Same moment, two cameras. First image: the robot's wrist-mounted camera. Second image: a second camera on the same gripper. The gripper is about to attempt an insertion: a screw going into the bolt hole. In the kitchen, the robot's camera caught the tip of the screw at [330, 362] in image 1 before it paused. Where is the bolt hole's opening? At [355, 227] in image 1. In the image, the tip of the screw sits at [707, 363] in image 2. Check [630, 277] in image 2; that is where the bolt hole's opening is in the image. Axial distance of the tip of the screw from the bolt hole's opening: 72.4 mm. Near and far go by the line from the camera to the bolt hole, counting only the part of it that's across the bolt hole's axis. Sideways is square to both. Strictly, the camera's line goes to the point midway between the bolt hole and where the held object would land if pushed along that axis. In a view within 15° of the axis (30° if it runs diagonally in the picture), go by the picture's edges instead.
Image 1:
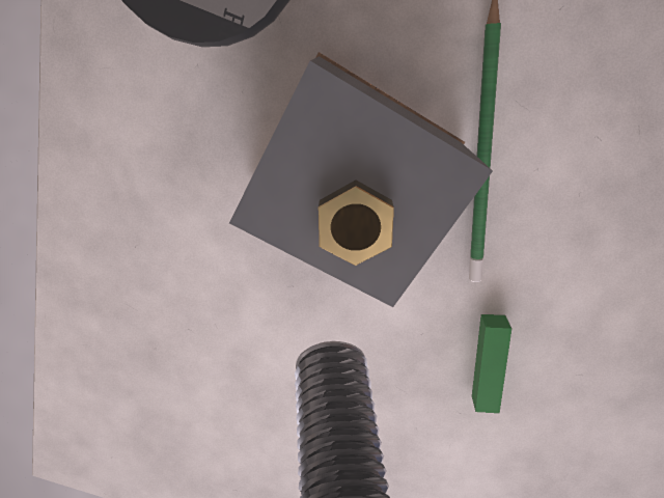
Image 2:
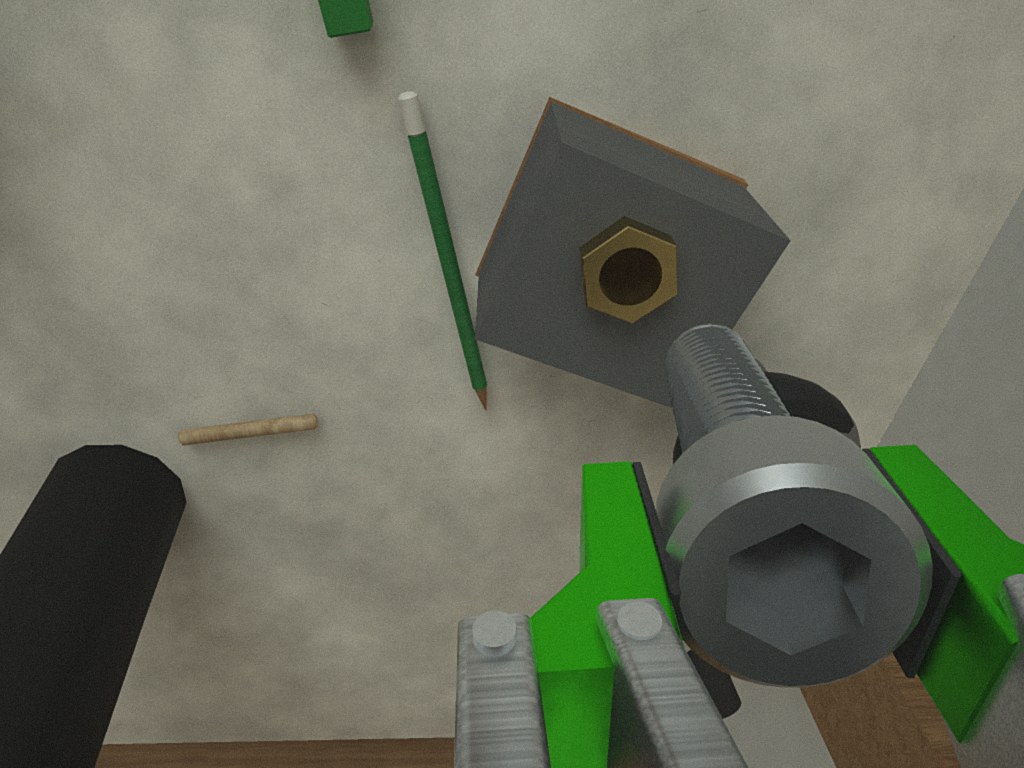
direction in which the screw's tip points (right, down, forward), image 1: [-0.09, -0.64, 0.76]
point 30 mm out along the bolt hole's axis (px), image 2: [645, 321]
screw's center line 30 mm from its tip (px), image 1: [342, 473]
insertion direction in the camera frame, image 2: [-0.02, -0.56, 0.83]
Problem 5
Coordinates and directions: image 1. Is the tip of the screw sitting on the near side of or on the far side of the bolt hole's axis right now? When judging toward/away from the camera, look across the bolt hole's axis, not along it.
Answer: far side
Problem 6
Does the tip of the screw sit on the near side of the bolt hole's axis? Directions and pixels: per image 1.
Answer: no
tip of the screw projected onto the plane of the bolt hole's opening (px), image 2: [653, 243]
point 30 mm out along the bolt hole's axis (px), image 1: [356, 259]
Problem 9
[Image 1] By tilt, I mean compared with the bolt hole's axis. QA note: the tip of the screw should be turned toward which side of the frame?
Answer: Right
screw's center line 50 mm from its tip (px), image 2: [740, 447]
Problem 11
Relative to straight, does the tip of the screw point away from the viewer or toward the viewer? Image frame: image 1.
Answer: toward
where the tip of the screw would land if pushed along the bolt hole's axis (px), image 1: [337, 251]
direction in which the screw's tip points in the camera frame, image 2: [0.13, -0.33, 0.94]
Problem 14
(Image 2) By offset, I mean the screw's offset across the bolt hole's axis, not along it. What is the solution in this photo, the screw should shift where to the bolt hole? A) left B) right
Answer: A
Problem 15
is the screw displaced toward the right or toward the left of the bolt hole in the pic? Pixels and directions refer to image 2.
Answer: toward the right
